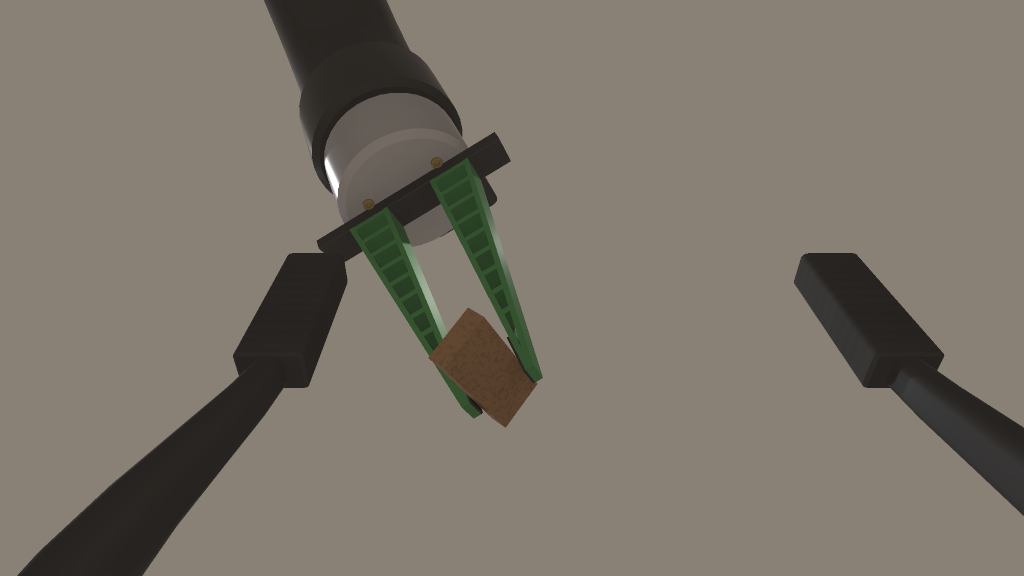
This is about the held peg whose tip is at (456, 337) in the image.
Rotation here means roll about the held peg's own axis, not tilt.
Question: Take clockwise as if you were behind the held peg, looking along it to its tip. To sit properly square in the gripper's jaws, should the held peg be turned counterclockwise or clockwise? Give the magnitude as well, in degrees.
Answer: counterclockwise, 27 degrees
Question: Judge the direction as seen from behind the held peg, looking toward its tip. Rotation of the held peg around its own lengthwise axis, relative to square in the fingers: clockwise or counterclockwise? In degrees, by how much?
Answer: clockwise, 27 degrees
